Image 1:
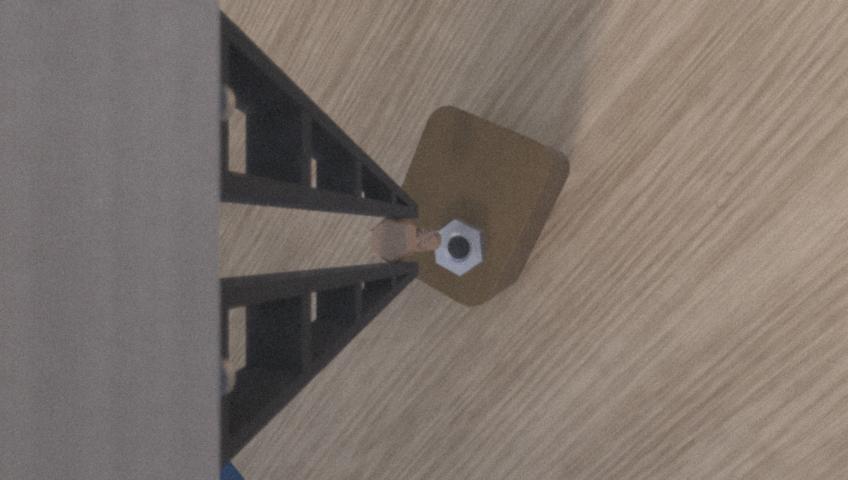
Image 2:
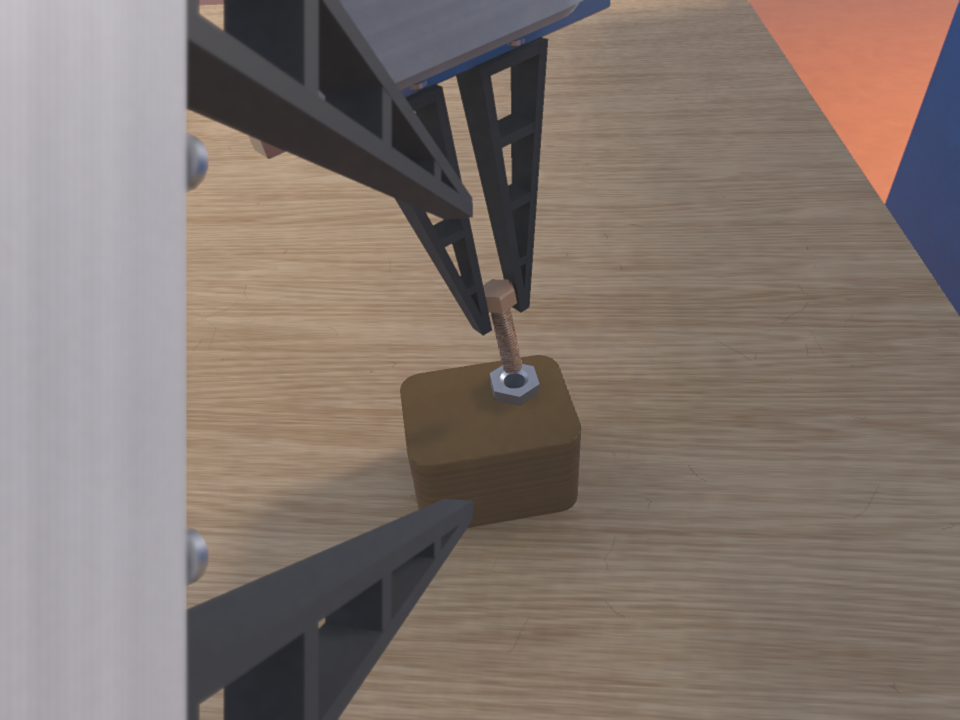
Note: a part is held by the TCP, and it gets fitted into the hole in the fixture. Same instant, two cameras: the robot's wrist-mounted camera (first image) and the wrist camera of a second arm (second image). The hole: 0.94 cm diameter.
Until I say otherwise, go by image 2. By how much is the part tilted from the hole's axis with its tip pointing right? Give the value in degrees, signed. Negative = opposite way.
8
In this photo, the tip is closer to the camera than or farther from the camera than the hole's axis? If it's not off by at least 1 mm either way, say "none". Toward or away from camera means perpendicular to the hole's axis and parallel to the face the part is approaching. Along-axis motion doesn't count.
closer
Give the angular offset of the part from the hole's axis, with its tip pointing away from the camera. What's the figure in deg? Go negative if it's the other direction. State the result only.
-1
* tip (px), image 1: [432, 239]
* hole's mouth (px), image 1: [457, 247]
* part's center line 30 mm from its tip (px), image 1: [401, 239]
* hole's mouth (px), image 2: [514, 378]
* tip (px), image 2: [512, 367]
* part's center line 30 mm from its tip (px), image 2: [500, 308]
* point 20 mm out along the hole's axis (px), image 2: [512, 342]
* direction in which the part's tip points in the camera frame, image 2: [0.19, 0.74, 0.64]
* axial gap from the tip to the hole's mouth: 12 mm
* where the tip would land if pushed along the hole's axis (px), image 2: [513, 389]
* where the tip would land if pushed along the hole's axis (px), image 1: [445, 237]
